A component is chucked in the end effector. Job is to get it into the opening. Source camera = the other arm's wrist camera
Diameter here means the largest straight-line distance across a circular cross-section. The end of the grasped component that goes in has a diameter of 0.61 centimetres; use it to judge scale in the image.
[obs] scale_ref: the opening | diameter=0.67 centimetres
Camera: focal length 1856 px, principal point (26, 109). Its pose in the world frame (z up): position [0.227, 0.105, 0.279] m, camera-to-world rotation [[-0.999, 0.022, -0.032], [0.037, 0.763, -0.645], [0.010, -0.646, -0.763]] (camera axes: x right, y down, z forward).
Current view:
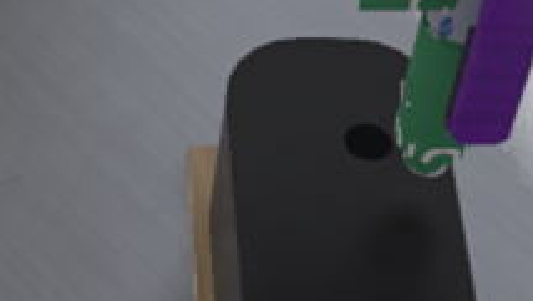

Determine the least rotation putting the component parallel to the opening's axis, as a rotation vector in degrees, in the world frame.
[-3, 1, 0]
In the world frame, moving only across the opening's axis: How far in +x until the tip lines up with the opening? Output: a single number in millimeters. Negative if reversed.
5.3
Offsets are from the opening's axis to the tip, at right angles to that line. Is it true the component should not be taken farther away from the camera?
No
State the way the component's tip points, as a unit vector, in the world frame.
[0.01, 0.06, -1.00]
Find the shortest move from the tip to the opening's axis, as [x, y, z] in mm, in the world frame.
[5.3, -9.3, 0.0]
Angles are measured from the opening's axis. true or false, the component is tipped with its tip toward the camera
true
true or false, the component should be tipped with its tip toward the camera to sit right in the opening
false
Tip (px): (426, 159)
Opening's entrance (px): (368, 141)
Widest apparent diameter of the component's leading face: 46 px
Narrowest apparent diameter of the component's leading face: 33 px
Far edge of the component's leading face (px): (430, 144)
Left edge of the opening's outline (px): (345, 135)
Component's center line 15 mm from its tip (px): (447, 81)
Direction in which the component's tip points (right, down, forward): [-0.02, 0.69, 0.73]
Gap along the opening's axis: 7.2 mm
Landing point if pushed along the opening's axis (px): (417, 192)
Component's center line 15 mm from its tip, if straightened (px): (446, 86)
